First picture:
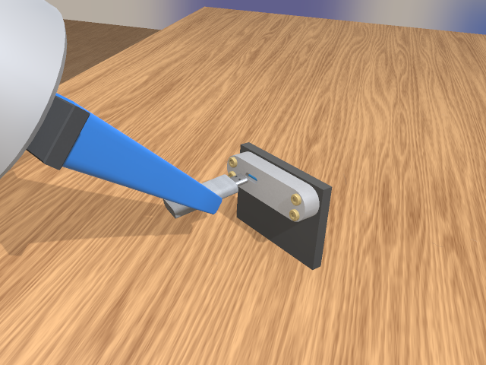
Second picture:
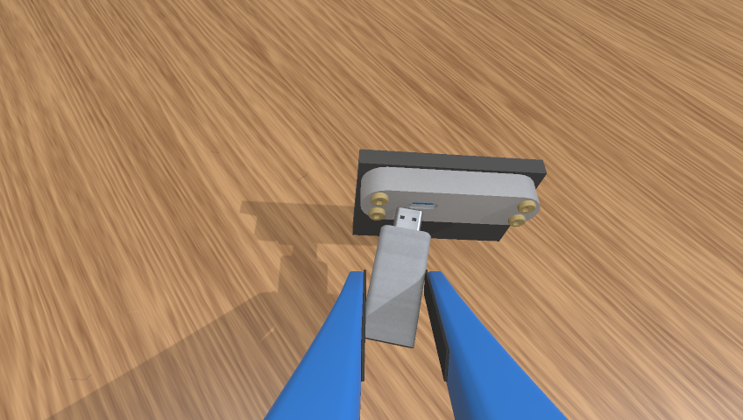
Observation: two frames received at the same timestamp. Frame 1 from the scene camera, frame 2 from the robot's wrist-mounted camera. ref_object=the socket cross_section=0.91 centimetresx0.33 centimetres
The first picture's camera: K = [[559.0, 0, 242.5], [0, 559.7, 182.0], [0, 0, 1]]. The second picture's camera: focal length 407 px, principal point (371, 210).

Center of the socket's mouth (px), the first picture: (251, 178)
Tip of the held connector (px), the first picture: (244, 177)
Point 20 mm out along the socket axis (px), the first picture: (217, 188)
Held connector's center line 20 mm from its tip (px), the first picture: (207, 192)
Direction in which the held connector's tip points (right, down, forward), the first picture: [0.87, -0.36, 0.33]
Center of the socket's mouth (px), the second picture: (423, 205)
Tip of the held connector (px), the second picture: (409, 210)
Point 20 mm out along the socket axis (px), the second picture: (428, 264)
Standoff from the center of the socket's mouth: 1.0 mm
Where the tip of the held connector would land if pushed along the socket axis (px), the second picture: (409, 207)
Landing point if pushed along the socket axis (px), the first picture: (245, 177)
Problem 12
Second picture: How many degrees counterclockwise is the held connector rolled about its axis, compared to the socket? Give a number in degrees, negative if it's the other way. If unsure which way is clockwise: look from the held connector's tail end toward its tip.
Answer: 5
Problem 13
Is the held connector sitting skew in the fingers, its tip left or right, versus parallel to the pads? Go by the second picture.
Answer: Right
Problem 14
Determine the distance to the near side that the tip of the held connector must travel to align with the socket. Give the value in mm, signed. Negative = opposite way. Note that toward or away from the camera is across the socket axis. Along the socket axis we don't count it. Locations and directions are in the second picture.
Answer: 0.3
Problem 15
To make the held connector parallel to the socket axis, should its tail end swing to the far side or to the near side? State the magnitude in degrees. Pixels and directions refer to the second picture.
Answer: 10° to the near side
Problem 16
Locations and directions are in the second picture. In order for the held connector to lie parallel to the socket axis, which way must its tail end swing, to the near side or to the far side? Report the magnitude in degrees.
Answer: 10° to the near side
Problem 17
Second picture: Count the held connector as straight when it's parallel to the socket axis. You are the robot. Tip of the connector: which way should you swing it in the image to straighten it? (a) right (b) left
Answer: b
